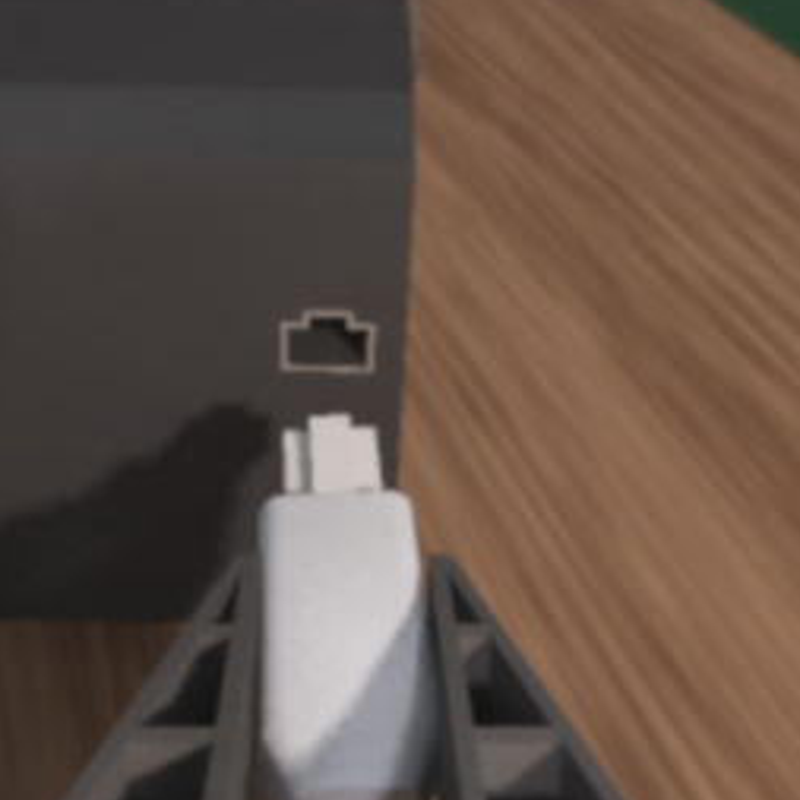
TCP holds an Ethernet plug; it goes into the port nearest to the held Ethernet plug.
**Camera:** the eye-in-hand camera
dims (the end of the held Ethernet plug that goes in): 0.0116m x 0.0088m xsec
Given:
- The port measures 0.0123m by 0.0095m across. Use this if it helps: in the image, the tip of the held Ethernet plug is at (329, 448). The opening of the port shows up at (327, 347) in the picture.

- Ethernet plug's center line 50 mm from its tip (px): (353, 789)
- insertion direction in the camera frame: [0.01, -0.49, 0.87]
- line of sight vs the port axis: 38°
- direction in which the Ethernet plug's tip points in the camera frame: [-0.06, -0.46, 0.89]
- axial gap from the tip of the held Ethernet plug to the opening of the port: 24 mm
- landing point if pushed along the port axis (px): (333, 334)
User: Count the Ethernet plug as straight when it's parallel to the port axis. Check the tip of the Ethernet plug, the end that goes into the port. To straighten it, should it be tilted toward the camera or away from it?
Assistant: Toward the camera
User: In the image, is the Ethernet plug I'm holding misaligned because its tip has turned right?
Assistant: No
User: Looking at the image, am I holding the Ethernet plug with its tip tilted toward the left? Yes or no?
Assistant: Yes
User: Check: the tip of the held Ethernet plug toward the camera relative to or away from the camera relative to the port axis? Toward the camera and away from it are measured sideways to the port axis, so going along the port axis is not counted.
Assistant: toward
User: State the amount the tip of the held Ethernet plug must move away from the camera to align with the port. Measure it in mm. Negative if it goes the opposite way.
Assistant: 2
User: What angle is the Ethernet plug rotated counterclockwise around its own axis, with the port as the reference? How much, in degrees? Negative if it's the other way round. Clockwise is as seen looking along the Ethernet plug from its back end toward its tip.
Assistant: 1
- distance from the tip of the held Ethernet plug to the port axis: 3 mm
